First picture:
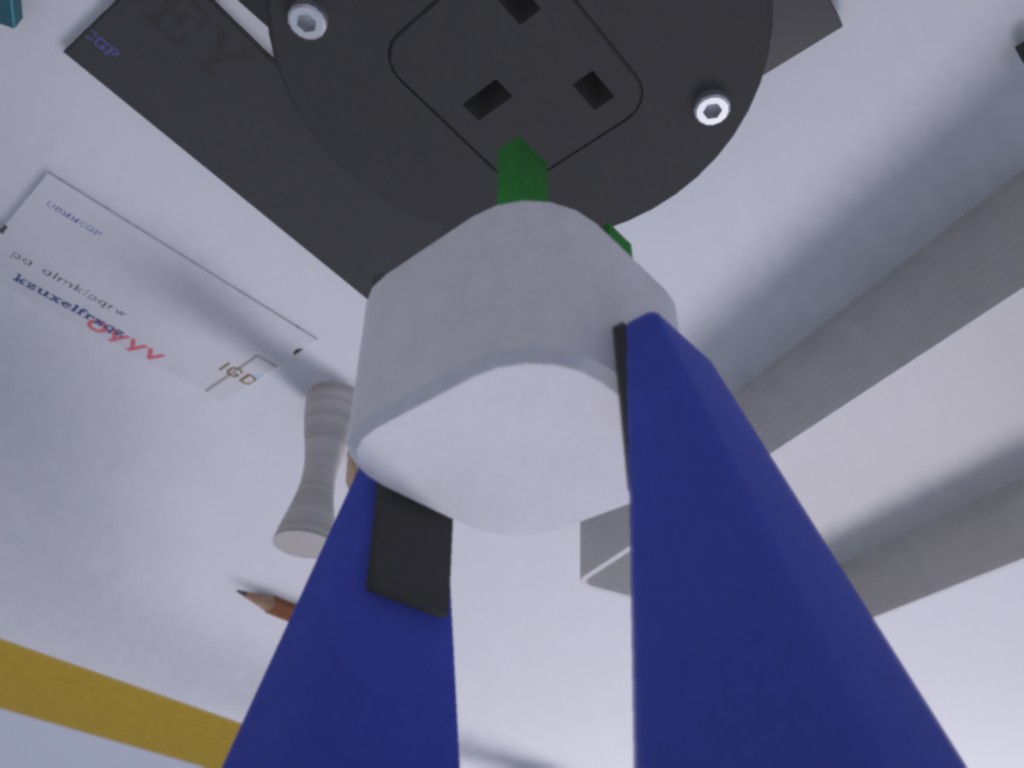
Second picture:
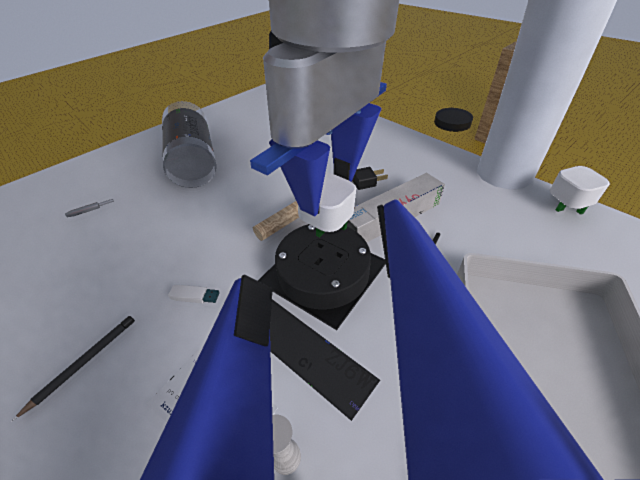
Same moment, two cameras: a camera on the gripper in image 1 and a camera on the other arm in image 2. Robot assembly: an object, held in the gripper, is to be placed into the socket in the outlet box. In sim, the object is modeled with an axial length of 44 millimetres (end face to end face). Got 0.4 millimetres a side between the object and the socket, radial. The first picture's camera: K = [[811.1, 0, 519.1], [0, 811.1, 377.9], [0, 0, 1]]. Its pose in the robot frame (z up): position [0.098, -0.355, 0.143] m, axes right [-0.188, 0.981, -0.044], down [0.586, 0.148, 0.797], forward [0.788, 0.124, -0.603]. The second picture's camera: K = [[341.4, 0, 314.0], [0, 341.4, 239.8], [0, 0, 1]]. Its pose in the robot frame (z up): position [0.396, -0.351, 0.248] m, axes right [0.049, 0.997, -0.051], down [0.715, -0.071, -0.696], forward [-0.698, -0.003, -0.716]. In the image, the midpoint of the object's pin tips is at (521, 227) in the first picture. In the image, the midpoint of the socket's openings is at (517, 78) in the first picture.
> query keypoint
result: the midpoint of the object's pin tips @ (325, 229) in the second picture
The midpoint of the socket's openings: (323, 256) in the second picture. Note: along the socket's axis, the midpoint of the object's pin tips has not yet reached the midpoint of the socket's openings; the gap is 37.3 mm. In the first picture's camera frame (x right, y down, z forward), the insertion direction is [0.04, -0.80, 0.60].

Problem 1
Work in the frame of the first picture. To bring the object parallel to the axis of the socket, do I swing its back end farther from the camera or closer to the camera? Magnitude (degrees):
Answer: Closer, 0.9°

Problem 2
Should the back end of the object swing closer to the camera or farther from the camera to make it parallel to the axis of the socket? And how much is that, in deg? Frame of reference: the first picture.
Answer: Closer, 0.9°

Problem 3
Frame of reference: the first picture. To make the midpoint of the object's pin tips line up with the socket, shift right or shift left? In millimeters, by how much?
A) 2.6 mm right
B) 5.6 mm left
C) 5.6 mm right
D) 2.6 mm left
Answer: D

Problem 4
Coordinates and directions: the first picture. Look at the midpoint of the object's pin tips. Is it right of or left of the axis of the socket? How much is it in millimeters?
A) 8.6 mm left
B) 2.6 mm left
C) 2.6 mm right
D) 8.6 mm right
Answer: C

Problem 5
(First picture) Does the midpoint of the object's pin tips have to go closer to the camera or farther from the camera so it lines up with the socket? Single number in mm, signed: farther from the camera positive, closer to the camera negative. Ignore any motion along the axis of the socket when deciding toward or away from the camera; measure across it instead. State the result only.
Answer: -2.7

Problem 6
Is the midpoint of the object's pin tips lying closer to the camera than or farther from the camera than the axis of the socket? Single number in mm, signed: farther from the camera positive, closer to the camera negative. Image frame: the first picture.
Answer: +2.7

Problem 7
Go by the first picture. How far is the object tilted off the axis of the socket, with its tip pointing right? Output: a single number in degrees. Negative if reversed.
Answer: -3.0
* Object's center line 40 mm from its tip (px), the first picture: (524, 439)
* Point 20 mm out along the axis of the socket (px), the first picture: (511, 145)
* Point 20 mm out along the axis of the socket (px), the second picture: (322, 241)
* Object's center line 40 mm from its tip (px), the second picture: (326, 192)
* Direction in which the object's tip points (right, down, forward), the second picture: [0.00, 0.69, 0.72]
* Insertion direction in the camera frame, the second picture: [0.05, 0.70, 0.72]
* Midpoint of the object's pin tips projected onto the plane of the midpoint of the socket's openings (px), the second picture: (326, 258)
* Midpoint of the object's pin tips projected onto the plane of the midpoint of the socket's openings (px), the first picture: (530, 91)
